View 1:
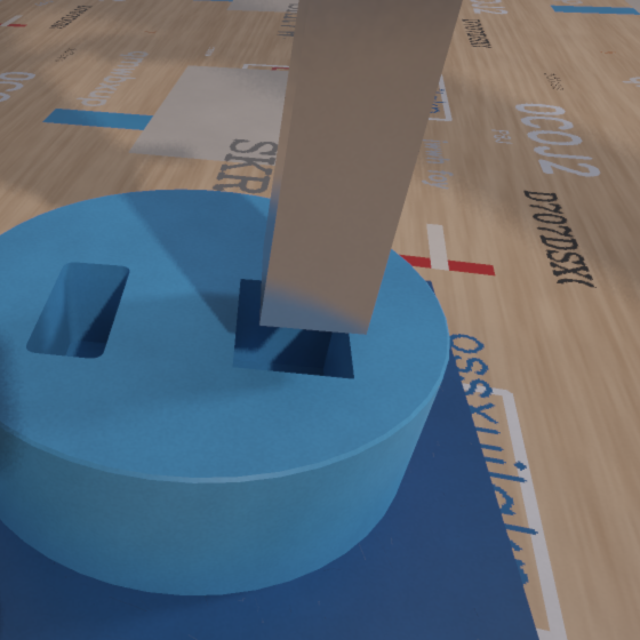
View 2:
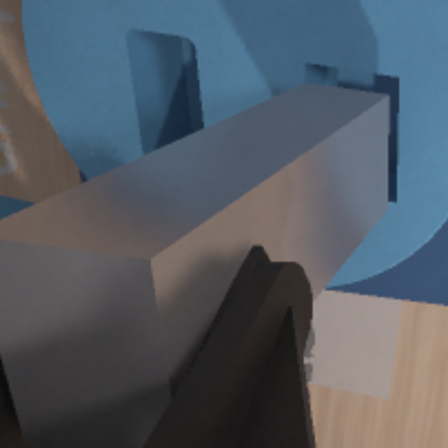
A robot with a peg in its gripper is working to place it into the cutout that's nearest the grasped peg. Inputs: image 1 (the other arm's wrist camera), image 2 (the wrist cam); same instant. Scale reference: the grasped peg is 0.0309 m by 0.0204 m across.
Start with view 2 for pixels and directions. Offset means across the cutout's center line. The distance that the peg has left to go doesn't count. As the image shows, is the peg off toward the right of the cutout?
Yes
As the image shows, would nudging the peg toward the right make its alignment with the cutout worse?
Yes
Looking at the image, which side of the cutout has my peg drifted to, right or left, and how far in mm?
Right, 2.1 mm
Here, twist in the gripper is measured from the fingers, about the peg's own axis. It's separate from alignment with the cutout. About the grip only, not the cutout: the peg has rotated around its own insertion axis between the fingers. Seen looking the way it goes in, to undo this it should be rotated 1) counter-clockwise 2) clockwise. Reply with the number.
1
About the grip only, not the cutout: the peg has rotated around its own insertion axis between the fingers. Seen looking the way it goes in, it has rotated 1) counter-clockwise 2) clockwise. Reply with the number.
2
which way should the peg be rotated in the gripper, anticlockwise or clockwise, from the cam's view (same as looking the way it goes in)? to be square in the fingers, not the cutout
anticlockwise
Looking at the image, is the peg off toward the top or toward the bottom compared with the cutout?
It's off toward the bottom of the image.
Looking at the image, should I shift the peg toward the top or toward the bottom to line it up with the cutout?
Shift it toward the top of the image.
